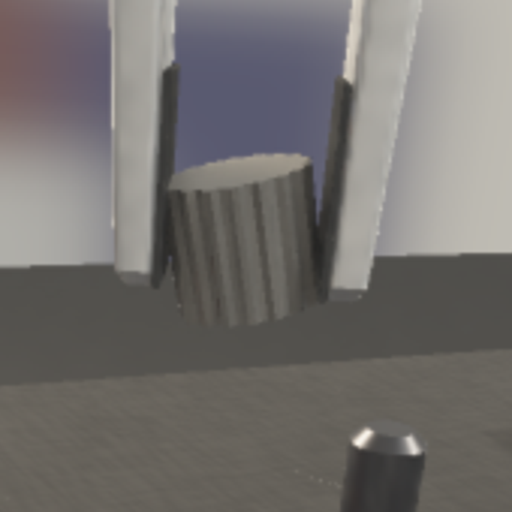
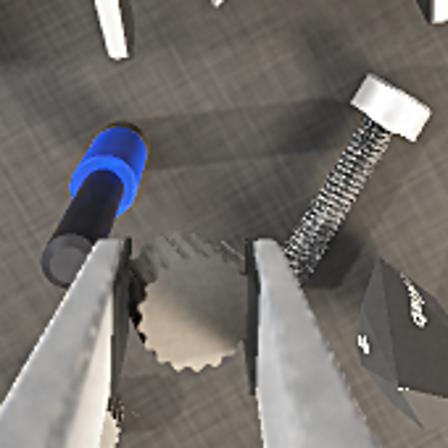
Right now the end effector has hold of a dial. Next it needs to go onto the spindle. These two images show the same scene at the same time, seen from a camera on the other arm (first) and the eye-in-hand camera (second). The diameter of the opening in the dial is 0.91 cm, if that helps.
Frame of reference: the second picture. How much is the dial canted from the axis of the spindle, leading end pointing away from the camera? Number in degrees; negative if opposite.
6.5
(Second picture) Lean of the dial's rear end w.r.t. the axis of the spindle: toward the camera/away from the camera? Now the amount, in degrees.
Toward, 6.5 degrees
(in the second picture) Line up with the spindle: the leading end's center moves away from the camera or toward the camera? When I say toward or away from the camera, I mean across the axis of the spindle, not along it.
Away
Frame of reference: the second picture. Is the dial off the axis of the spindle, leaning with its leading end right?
No
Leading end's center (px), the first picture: [251, 303]
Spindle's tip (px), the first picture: [390, 428]
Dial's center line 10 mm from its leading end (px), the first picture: [239, 205]
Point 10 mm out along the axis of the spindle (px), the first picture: [404, 338]
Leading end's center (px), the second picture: [177, 284]
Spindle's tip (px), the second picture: [68, 264]
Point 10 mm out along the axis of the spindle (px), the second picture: [58, 287]
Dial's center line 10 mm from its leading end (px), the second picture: [192, 304]
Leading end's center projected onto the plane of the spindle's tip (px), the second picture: [179, 257]
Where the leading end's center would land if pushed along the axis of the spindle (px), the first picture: [241, 419]
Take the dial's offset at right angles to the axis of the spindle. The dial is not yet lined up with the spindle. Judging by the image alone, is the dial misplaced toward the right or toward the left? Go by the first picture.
Toward the left
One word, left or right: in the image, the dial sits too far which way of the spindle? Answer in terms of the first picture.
left
